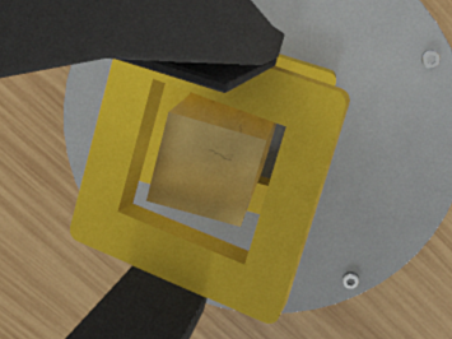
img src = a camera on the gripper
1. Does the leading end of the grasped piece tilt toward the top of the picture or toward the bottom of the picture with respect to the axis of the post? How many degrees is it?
Down, 8°
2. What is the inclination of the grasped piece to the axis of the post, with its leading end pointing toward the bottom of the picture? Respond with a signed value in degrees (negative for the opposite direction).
8
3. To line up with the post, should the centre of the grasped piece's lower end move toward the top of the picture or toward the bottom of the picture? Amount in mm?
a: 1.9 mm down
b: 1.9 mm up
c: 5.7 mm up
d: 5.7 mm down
d
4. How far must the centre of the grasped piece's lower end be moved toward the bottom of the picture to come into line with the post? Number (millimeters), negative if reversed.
5.7
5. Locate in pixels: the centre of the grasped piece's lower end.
(210, 164)
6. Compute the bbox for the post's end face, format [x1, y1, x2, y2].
[145, 111, 266, 226]
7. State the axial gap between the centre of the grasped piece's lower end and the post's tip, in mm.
8.6 mm
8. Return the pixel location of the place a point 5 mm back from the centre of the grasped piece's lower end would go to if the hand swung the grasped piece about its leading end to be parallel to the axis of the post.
(204, 173)
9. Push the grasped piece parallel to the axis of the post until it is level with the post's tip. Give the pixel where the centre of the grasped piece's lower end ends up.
(219, 150)
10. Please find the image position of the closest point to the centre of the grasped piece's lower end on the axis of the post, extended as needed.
(195, 186)
